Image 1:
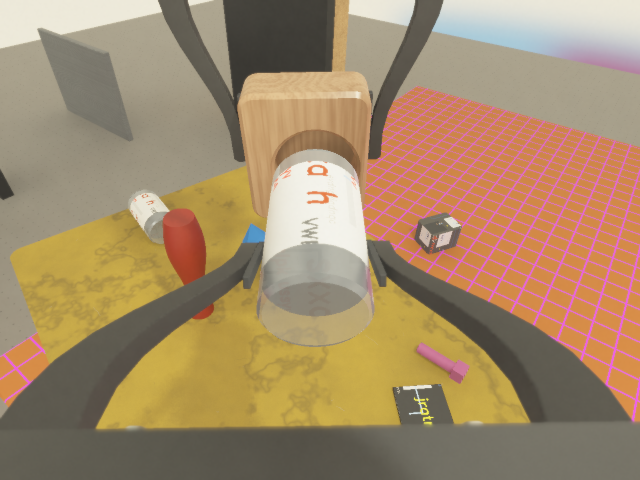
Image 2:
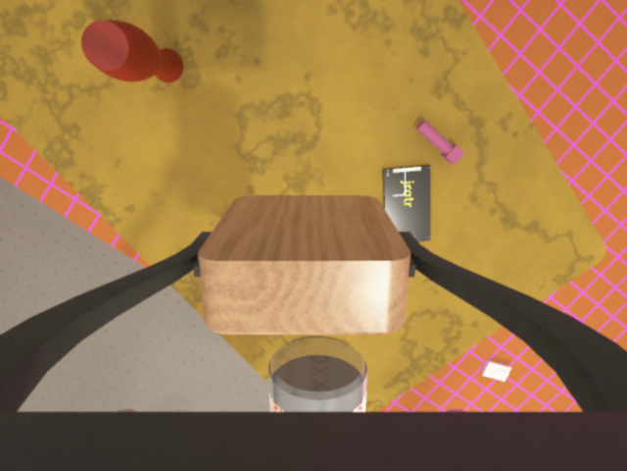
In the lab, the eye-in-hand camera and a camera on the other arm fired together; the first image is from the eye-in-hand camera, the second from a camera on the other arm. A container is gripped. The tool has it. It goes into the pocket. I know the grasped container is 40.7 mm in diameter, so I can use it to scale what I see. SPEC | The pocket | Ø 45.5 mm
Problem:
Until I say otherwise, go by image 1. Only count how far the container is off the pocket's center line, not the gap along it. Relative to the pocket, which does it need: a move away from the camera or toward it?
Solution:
away

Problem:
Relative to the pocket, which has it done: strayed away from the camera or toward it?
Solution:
toward
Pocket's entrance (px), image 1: x=315, y=170
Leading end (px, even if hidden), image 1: x=315, y=184
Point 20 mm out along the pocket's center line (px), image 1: x=315, y=192
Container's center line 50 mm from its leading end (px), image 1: x=315, y=260
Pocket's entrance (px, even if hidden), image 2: x=317, y=278
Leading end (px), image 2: x=317, y=361
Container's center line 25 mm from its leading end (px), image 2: x=317, y=410
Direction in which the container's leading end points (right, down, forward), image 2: [0.00, -0.94, -0.33]
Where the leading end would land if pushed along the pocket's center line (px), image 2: x=318, y=293
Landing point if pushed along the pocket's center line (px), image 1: x=315, y=149

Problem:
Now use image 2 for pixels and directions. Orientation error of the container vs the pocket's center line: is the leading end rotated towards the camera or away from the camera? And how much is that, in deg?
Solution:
0 deg
